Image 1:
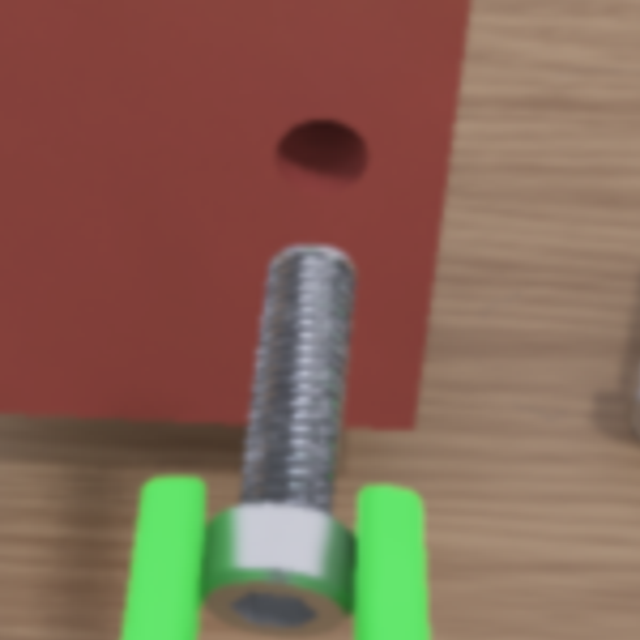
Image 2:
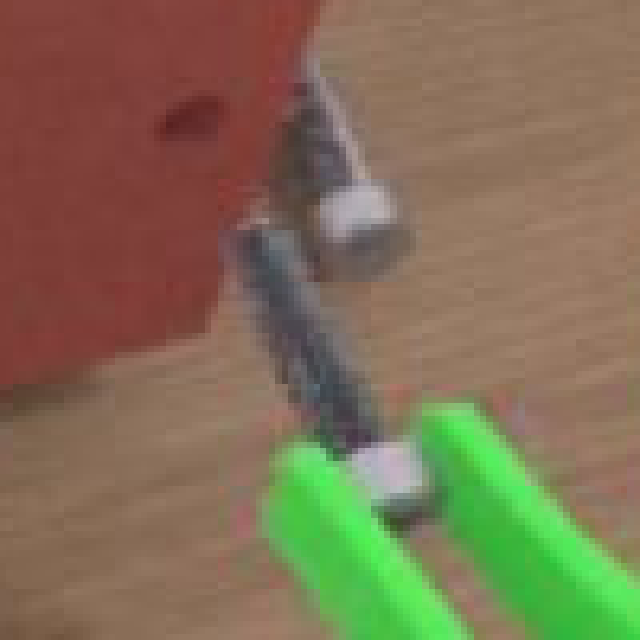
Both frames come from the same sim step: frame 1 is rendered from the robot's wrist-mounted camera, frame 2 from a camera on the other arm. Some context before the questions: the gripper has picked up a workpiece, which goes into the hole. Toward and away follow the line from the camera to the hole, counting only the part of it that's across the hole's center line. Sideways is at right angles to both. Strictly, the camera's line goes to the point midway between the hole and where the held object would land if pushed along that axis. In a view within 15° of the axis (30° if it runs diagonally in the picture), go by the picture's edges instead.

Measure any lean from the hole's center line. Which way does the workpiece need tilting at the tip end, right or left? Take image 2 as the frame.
Left

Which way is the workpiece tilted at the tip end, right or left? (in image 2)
Right

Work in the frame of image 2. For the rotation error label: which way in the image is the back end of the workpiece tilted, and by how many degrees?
Left, 10°

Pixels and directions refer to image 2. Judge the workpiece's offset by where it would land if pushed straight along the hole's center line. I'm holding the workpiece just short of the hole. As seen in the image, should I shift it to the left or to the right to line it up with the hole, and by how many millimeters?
To the right, 1.2 mm

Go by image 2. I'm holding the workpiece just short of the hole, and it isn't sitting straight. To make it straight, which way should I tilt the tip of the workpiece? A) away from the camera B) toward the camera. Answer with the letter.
A

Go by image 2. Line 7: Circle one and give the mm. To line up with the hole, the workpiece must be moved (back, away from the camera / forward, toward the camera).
Forward, toward the camera, 0.8 mm

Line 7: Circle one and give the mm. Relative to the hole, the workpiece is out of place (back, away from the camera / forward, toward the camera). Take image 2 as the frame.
Back, away from the camera, 0.8 mm
